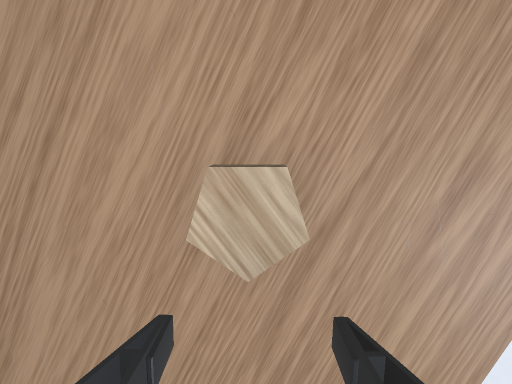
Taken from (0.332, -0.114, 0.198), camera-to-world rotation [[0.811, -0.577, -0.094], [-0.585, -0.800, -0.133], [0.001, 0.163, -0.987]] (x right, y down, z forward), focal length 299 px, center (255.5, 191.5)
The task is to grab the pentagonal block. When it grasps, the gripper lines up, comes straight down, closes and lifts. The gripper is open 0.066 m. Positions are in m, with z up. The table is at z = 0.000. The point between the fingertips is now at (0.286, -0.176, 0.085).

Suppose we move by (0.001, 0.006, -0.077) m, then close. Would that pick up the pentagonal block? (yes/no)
no

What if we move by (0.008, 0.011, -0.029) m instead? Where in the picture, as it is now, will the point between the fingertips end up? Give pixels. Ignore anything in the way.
(254, 270)

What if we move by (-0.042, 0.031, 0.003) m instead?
(124, 334)

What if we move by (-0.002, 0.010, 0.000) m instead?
(233, 316)

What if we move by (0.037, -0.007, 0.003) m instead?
(339, 299)
